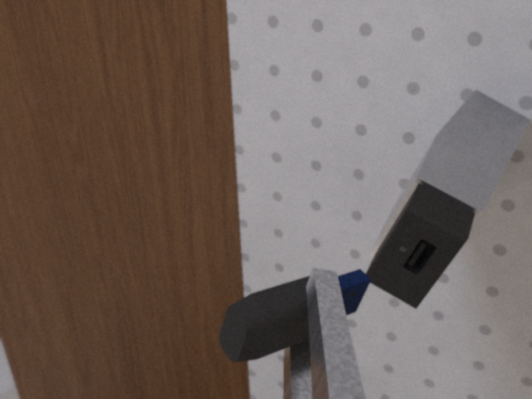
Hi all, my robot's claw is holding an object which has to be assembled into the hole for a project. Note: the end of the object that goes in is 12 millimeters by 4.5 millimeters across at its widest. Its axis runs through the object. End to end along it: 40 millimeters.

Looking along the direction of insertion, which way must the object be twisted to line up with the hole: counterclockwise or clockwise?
clockwise
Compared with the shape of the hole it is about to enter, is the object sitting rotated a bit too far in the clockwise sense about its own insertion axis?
No
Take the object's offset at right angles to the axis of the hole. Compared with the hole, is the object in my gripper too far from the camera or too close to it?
It's too close to the camera.
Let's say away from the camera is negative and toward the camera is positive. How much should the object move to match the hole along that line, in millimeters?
-3.7 mm
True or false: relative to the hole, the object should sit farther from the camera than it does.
True
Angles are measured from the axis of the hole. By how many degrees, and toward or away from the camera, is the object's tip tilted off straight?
5 degrees, away from the camera.
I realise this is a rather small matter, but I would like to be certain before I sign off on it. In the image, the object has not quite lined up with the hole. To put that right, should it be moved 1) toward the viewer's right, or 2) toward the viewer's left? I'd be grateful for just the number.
1
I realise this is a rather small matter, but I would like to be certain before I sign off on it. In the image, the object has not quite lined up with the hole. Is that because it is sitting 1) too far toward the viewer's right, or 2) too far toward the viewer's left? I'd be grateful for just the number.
2
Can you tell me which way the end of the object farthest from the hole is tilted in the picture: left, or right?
Left
